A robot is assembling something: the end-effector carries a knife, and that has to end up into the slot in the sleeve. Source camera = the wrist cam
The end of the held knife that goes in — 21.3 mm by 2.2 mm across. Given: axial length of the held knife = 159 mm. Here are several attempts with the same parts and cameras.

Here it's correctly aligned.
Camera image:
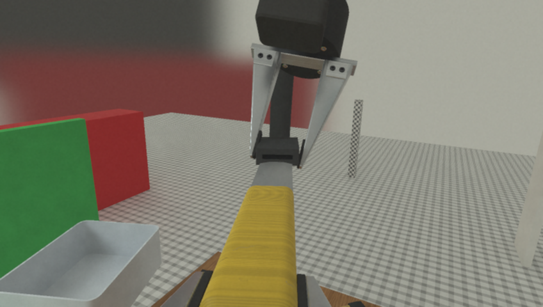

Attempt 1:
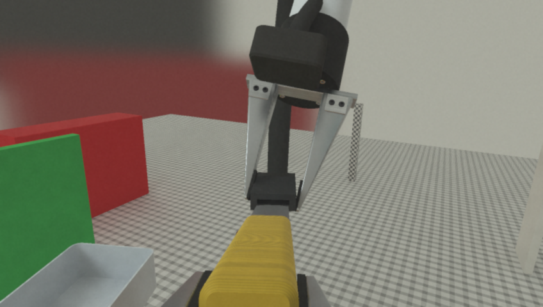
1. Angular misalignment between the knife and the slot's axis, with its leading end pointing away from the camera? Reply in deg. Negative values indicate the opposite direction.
12
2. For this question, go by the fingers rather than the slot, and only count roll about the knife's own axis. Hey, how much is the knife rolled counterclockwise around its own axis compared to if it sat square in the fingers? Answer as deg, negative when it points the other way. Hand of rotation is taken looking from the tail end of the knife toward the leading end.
0
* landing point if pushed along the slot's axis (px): x=272, y=204
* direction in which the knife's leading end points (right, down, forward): [0.04, 0.02, 1.00]

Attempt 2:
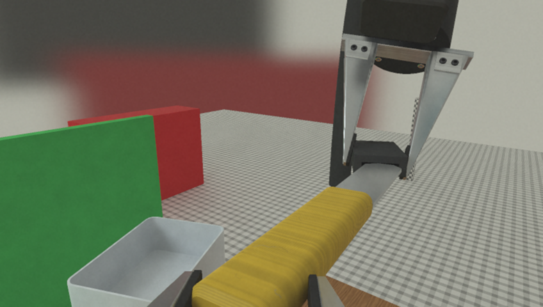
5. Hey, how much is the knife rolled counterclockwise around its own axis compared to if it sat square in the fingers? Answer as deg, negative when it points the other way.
0
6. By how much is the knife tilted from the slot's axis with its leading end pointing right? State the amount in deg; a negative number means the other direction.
19
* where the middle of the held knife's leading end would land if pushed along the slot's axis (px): x=385, y=164
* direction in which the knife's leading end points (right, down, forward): [0.52, -0.19, 0.84]

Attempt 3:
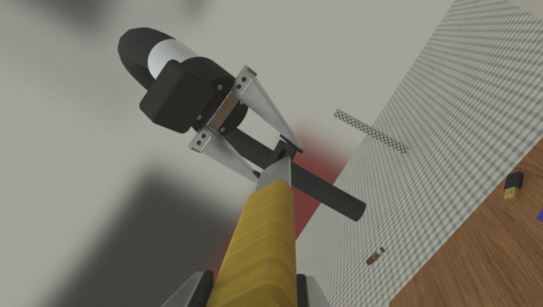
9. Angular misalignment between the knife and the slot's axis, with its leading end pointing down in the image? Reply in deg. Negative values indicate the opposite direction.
-14
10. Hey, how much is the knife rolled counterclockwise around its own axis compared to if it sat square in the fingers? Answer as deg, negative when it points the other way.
32
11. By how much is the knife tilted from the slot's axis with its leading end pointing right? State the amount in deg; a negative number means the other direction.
-2
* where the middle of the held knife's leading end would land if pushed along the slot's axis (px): x=277, y=163
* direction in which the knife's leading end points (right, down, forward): [0.05, -0.20, 0.98]

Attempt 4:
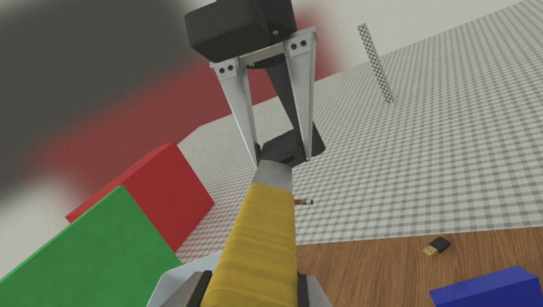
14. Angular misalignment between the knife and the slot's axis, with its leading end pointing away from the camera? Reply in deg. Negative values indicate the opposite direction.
7
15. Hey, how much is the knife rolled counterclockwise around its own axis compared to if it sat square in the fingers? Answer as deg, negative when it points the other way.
-14
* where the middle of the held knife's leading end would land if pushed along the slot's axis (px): x=277, y=157
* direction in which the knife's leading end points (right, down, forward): [0.05, -0.20, 0.98]

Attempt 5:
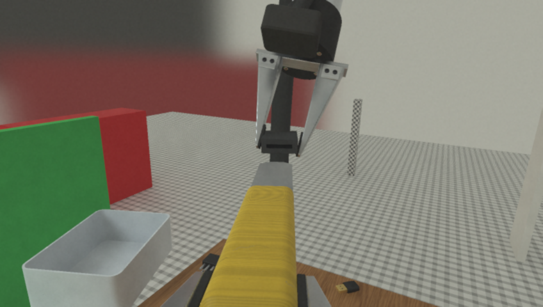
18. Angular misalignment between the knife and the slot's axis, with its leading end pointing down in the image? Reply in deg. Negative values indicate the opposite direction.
0
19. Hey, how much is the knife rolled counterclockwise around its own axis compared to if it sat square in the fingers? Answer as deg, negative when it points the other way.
0
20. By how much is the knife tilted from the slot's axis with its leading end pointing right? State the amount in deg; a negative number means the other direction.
0
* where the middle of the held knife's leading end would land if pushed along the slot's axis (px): x=279, y=146
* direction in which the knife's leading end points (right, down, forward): [0.05, -0.20, 0.98]

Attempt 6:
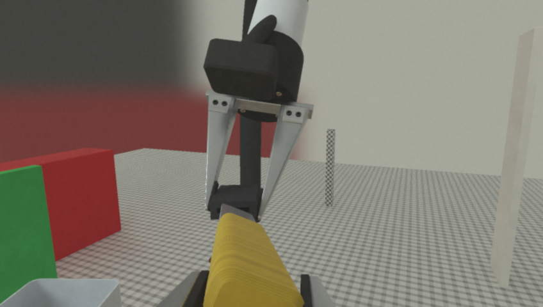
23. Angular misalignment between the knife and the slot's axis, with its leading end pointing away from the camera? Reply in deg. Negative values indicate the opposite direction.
9
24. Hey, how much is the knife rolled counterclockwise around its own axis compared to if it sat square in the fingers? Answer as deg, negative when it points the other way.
-21
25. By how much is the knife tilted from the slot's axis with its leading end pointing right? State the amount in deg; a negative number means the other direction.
-4
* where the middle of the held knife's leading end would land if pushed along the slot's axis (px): x=236, y=208
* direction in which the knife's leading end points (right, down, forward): [-0.13, 0.03, 0.99]

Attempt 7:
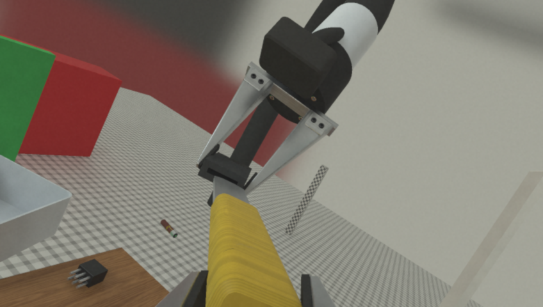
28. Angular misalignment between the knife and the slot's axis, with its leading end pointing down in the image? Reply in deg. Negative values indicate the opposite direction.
-1
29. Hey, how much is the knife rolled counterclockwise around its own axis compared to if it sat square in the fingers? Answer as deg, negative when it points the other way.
-27
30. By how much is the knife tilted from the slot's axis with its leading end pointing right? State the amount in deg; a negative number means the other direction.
-9
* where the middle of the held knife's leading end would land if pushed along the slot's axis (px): x=228, y=181
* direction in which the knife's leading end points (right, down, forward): [-0.17, -0.10, 0.98]
